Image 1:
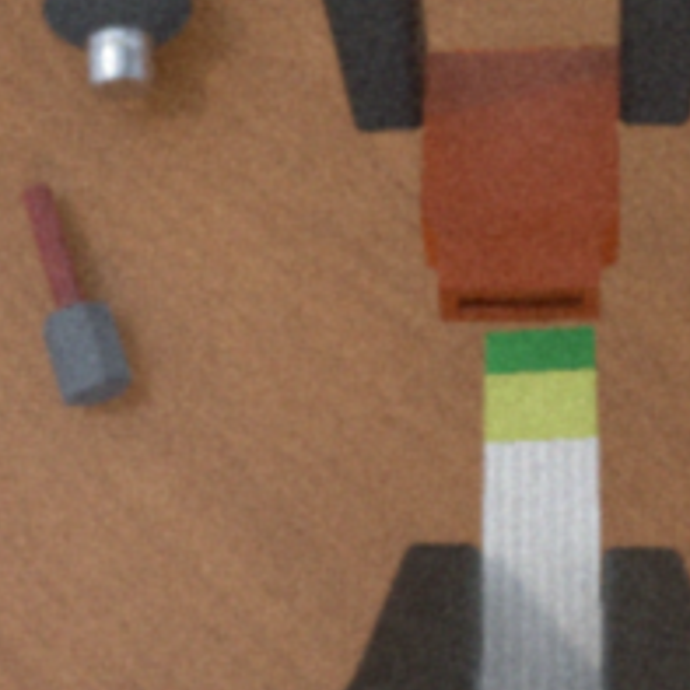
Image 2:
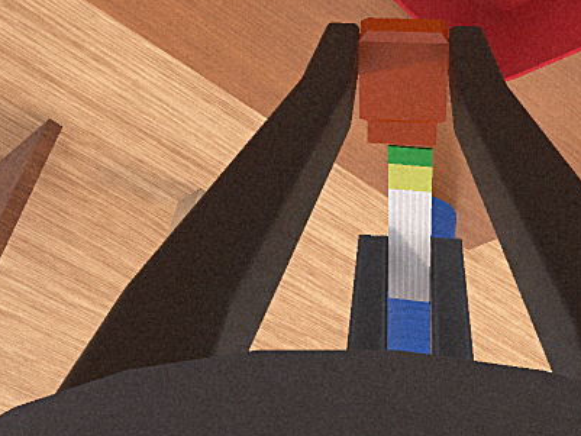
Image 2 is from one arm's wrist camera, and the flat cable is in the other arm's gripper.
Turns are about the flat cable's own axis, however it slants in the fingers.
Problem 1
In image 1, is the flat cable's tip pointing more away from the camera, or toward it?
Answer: Away
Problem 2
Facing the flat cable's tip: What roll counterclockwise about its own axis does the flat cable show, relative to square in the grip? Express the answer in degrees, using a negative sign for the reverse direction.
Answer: -5.9
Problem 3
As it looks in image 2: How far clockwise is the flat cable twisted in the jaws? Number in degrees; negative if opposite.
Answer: 5.9
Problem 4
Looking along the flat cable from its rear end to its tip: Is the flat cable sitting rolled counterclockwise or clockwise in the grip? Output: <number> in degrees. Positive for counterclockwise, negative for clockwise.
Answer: 5.9
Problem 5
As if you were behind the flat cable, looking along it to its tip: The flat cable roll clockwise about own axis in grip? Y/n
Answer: No
